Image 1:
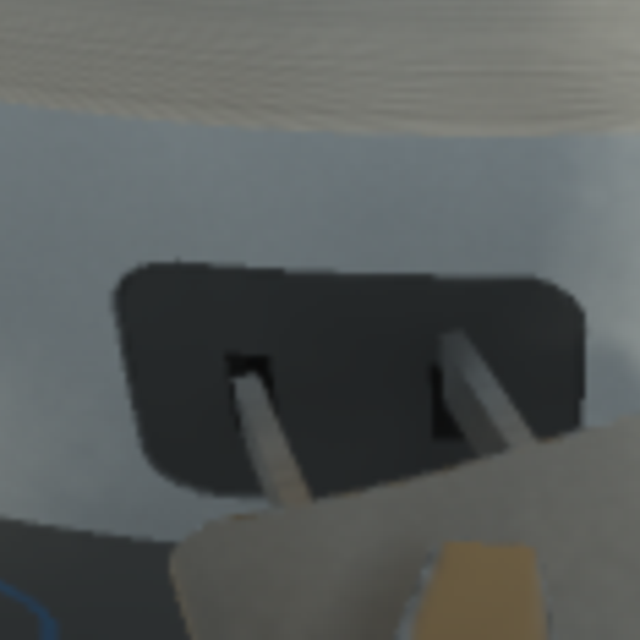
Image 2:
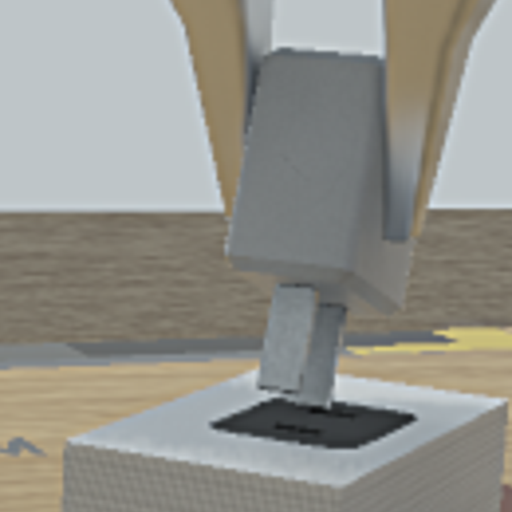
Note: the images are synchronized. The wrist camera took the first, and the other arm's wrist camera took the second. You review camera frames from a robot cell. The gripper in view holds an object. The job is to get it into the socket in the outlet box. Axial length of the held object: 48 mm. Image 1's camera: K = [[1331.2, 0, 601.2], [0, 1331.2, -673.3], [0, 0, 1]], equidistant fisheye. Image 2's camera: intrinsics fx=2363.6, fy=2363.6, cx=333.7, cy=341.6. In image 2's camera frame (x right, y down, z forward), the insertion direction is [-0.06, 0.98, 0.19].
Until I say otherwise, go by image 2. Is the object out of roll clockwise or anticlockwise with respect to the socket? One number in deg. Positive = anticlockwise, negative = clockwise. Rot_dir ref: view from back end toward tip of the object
2
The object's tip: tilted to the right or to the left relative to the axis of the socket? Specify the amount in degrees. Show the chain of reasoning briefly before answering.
Tip at [292, 400]
30 mm back along its center line: [331, 198]
If it were straight, that would be at [305, 192]
The difference has a component of 26.1 px to the right
At about 6.99 px/mm, that's 26.1 / 6.99 = 3.7 mm
Its back end leans asin(3.7 / 30) = 7° that way, so its tip points to the left
Answer: Left, 7 deg
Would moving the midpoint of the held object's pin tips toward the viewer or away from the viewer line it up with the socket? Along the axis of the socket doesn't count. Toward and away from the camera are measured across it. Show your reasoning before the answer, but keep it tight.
Image 2: tip at [292, 400], socket at [315, 421]
Image 1: tip at [352, 386], socket at [352, 400]
Let g be the gap along the axis, d the offset away from image 2's camera, and s the offset to the right in image 2
s ≈ -3.5 mm
In image 2 it looks 2.8 mm out along the axis: 0.98 g + 0.22 d = 2.8
In image 1 it looks -0.1 mm across the axis (right is positive): 0.88 d + 0.48 s = -0.1
Solving: g = 2.5 mm, d = 1.8 mm
Answer: Toward
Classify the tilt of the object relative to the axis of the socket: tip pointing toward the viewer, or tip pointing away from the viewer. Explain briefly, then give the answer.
If it were straight, the object would be seen about 78° from end-on
It's seen about 97° from end-on
Its back end leans 97 - 78 = 19° away from the viewer, so its tip points toward the viewer
Answer: Toward
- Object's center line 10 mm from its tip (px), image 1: [409, 494]
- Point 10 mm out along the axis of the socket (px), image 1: [346, 511]
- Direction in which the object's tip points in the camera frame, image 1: [-0.45, 0.01, 0.89]
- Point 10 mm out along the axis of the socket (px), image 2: [320, 352]
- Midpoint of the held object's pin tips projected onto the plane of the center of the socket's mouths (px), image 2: [291, 417]
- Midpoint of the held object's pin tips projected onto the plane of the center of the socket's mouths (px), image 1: [353, 359]
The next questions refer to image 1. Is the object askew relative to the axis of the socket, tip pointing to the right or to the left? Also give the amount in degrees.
Left, 20 deg
